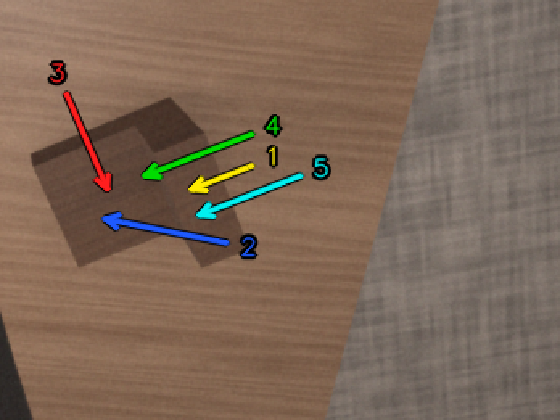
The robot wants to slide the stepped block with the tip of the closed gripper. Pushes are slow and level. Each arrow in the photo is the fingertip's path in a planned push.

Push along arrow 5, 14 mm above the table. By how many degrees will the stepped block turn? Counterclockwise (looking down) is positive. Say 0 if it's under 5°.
-21
